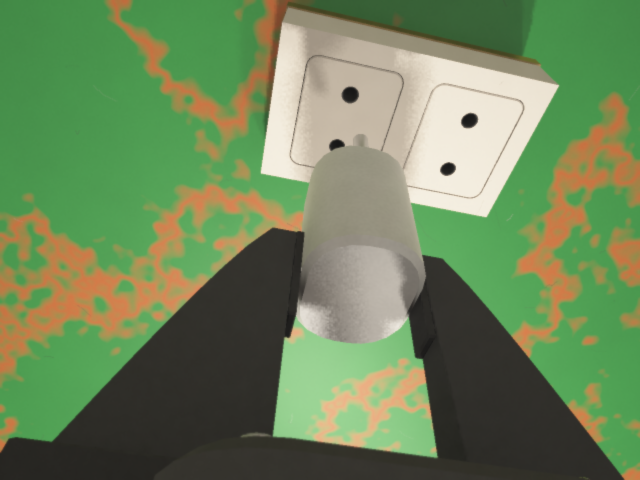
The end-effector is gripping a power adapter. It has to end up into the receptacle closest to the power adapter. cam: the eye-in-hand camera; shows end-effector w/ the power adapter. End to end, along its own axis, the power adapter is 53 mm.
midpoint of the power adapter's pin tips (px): [352, 168]
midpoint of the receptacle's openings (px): [343, 121]
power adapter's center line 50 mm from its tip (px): [356, 287]
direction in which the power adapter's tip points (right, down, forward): [0.04, -0.63, 0.78]
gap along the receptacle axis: 25.0 mm
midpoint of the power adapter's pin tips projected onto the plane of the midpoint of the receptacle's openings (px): [350, 130]
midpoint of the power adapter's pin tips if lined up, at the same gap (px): [343, 158]
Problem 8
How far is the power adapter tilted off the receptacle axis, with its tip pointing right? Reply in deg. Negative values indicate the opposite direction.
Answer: 0
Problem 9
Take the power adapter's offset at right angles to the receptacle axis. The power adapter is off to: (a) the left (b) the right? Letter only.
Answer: b
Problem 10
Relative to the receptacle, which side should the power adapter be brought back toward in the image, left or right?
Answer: Left
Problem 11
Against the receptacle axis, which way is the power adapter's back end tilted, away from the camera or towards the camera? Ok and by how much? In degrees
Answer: 0°
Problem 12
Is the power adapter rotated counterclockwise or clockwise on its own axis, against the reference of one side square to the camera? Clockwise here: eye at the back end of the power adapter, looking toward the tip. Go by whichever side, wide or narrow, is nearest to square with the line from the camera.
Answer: clockwise
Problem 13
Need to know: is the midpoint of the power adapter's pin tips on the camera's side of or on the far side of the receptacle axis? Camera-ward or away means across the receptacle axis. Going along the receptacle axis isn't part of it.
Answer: far side
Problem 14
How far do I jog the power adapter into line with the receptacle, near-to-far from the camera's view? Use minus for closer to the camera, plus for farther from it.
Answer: -3.5 mm
